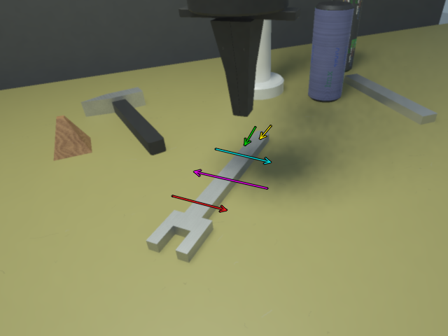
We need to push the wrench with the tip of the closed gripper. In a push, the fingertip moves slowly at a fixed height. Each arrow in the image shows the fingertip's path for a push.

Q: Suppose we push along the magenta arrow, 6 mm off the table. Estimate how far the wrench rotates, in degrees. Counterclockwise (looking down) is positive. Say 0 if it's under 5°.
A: 24
